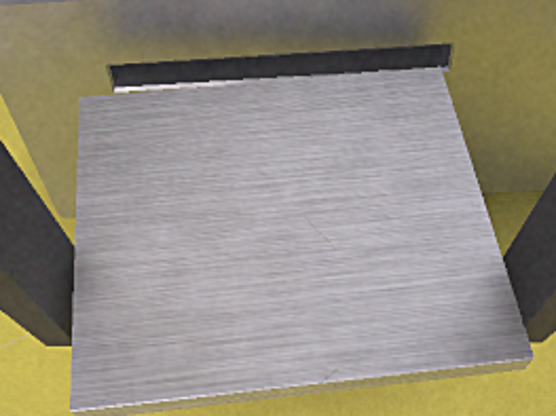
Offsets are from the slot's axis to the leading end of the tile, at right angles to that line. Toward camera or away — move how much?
1.6 mm away from the camera.
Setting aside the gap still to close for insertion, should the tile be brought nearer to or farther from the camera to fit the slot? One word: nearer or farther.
farther
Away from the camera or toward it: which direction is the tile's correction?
Away from the camera.
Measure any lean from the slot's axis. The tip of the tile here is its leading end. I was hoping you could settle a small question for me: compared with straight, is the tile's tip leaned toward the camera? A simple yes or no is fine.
Yes
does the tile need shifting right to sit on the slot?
yes
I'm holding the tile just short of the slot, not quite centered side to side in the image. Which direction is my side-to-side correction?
Rightward.
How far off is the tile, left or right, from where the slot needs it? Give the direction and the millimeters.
3.7 mm left
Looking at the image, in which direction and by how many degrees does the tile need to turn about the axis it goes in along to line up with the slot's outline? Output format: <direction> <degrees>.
counterclockwise 2
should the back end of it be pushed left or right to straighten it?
left
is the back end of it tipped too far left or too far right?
right
